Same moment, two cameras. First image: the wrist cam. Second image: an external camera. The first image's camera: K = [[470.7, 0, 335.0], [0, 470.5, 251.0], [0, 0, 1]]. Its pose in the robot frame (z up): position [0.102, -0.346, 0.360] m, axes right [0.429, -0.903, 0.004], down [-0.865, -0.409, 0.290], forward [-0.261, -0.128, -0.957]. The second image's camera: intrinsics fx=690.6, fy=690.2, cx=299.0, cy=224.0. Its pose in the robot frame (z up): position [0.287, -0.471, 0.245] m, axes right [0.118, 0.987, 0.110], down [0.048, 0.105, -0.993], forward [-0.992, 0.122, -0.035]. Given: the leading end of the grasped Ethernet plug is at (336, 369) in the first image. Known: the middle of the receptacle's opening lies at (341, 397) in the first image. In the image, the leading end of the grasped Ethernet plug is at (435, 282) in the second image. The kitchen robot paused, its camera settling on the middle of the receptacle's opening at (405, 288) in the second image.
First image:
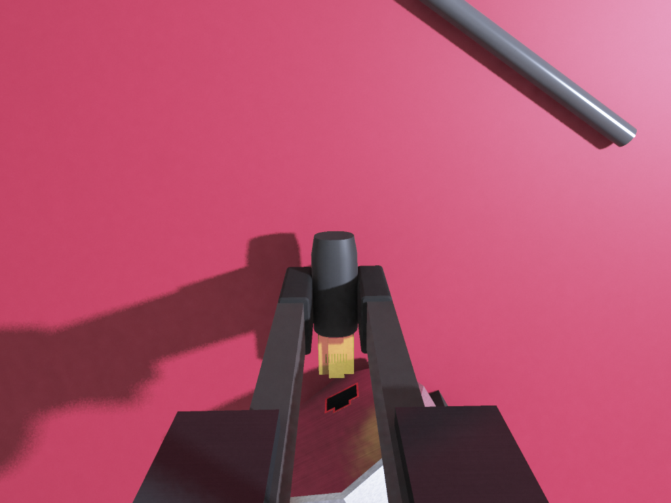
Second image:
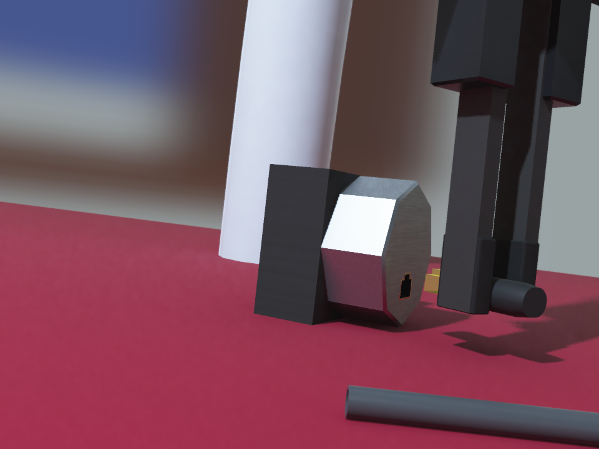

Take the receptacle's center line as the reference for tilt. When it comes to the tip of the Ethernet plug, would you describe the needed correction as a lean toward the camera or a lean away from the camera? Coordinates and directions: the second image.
Toward
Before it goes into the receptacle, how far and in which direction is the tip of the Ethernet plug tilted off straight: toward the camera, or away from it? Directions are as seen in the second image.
29° away from the camera
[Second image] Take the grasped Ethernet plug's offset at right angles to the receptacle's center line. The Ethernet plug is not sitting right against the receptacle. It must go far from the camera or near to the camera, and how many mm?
Far from the camera, by 6 mm.
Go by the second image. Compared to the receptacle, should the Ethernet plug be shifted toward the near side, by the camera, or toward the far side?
Toward the far side, 6 mm.
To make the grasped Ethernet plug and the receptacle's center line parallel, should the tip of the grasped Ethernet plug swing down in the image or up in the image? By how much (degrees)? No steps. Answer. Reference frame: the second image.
2 deg down
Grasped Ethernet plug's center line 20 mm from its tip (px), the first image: (335, 315)
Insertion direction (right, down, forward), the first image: [0.50, 0.83, 0.25]
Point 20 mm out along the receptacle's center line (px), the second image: (453, 296)
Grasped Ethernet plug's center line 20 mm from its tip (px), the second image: (473, 290)
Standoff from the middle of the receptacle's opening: 13 mm
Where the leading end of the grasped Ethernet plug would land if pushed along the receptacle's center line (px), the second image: (402, 277)
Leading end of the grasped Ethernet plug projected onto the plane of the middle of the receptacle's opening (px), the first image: (355, 398)
